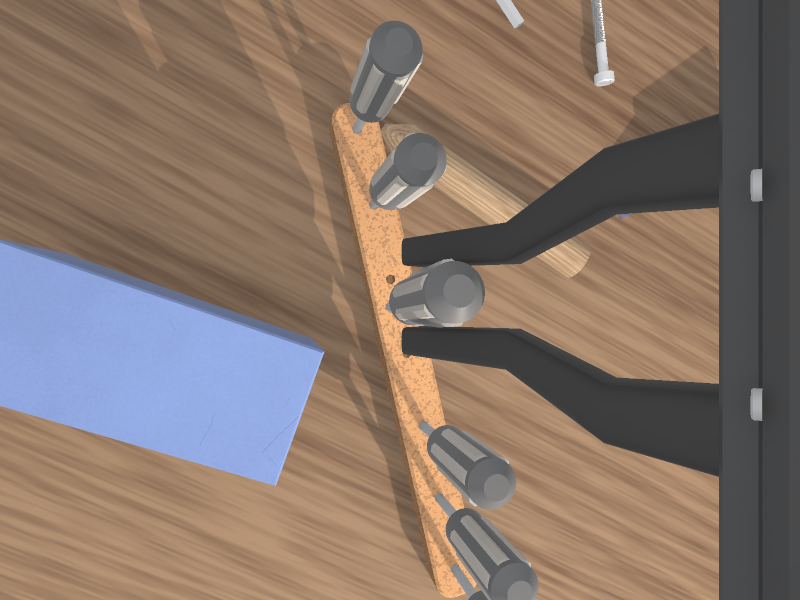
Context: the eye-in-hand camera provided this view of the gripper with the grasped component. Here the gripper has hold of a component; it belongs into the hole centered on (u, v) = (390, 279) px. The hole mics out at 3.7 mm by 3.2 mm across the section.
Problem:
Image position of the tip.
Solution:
(389, 306)
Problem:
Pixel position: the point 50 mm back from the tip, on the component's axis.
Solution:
(428, 298)
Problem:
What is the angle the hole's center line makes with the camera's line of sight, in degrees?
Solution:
11°
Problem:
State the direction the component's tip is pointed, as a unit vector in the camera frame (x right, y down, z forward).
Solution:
[-0.20, 0.05, 0.98]
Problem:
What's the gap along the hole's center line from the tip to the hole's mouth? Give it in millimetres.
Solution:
Can't tell exactly from nearly end-on: probably 12 to 34 mm. A look from the side would settle it.
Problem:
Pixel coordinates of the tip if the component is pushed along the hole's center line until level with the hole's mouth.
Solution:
(379, 306)
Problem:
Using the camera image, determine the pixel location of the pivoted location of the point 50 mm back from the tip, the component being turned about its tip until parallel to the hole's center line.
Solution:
(430, 309)
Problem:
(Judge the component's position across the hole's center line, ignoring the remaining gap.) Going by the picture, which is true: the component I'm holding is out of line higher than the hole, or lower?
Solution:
lower
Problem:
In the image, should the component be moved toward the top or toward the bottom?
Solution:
Top
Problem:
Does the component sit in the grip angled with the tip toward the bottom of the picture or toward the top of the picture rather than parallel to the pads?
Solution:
Down
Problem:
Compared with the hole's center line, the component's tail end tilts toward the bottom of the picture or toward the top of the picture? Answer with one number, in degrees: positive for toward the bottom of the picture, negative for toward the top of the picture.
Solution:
-3
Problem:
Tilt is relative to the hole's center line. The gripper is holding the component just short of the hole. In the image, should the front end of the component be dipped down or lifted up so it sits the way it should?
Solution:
up
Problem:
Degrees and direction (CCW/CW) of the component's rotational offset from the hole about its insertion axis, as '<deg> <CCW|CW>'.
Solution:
13 CW
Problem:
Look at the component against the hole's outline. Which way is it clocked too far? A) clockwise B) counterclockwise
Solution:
A
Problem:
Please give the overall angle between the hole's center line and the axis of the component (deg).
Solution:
3°
